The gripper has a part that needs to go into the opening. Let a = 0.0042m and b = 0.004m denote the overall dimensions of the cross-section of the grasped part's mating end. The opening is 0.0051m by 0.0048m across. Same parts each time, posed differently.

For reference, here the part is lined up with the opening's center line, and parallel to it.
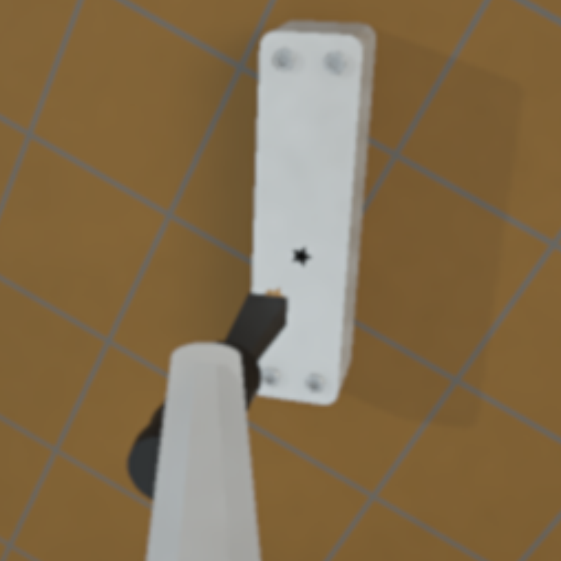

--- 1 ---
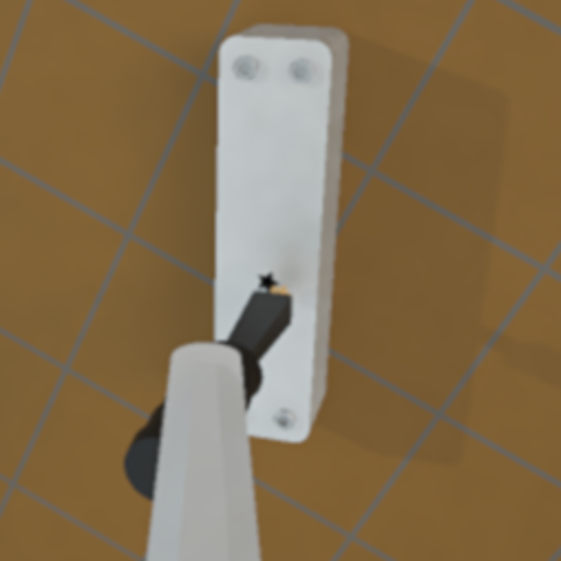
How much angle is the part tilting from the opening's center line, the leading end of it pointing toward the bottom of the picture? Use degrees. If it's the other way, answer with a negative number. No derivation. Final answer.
-1

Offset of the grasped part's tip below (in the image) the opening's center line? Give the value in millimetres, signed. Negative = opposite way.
1

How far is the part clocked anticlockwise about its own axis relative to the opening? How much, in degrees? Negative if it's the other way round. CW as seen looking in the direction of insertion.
0

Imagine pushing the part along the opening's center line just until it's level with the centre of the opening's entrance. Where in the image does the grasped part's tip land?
(284, 288)

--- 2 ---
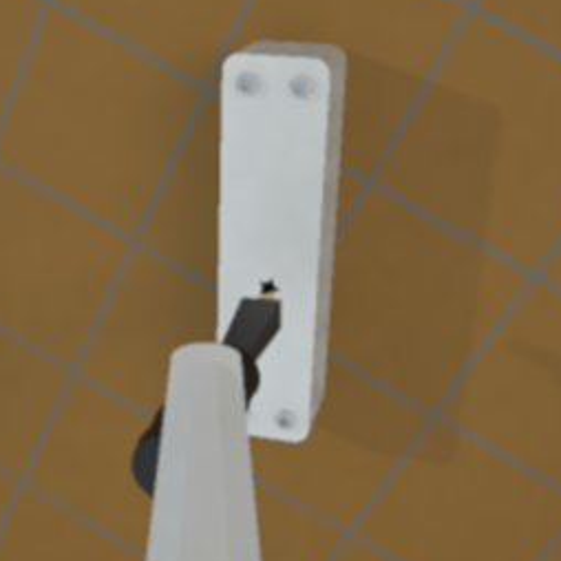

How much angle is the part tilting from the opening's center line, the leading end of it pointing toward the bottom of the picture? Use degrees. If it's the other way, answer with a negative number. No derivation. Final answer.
1

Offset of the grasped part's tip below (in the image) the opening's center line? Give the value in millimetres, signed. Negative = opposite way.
-2

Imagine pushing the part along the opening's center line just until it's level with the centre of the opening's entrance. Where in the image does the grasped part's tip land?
(280, 282)
